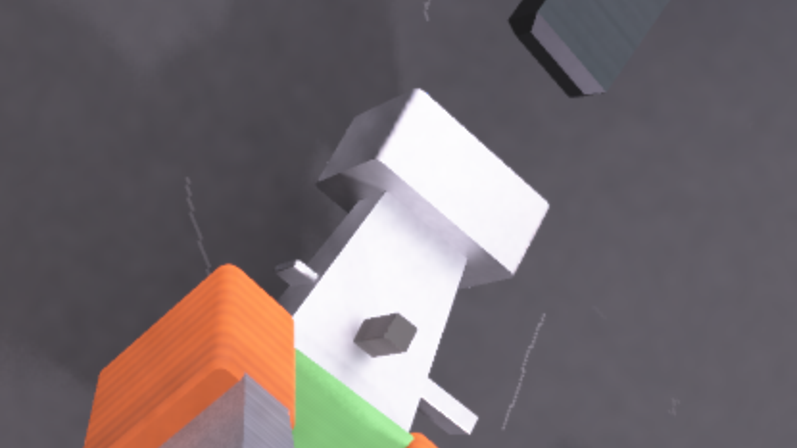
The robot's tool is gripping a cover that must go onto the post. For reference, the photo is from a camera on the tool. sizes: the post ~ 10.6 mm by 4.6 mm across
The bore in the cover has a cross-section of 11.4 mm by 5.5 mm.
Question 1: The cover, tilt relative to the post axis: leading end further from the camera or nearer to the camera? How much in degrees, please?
4.8° further
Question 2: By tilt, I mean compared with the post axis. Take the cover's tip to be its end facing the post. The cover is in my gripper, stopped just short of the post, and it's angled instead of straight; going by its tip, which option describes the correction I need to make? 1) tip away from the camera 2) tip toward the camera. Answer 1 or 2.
2
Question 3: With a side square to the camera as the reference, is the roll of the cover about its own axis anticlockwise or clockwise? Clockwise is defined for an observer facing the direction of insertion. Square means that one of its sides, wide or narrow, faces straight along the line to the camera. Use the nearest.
Clockwise
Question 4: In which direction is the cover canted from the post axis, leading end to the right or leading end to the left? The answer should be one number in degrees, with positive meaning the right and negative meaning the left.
-5.7
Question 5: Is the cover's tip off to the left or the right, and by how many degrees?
The left, 5.7°
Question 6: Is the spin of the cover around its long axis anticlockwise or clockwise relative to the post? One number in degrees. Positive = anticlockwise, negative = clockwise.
+3.6
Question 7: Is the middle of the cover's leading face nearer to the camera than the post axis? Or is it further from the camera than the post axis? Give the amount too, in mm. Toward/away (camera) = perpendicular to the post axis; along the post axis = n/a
4.0 mm further
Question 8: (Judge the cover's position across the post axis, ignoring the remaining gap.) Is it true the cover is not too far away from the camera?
No
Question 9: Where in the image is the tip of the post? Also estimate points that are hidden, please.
[550, 65]
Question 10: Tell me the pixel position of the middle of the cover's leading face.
[451, 159]
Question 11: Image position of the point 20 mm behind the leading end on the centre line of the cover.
[356, 331]
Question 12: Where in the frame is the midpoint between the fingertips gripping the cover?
[289, 429]
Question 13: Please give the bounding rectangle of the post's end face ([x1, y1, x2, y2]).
[515, 32, 584, 97]
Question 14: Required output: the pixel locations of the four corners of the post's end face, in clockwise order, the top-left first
[515, 36], [531, 32], [584, 94], [569, 97]
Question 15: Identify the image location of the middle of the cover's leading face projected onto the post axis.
[484, 160]
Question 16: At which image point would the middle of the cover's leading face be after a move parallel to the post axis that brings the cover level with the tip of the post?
[516, 68]
